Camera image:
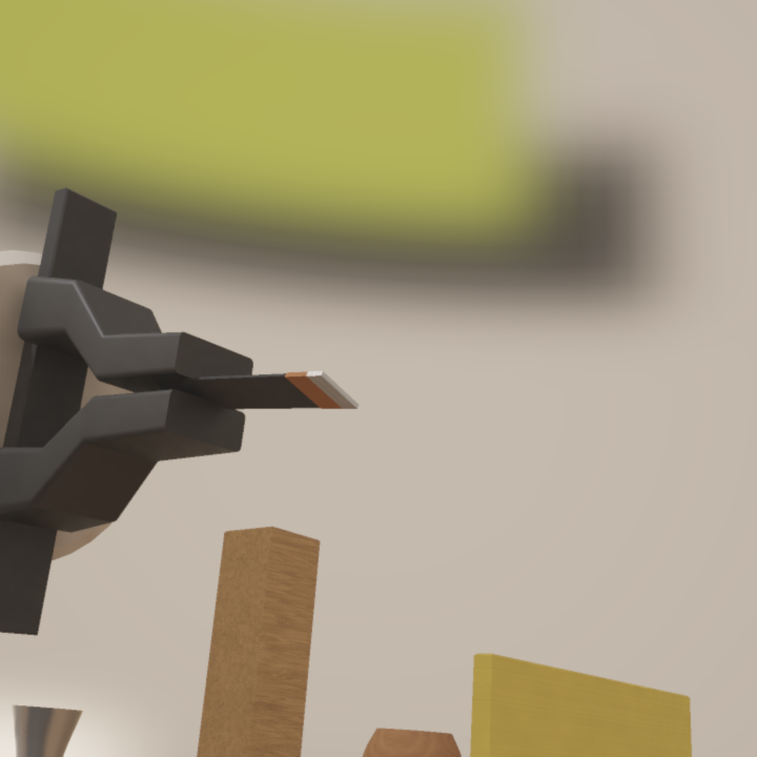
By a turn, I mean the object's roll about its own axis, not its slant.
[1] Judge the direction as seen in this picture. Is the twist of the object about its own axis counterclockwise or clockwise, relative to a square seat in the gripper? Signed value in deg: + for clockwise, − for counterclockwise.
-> 17.4
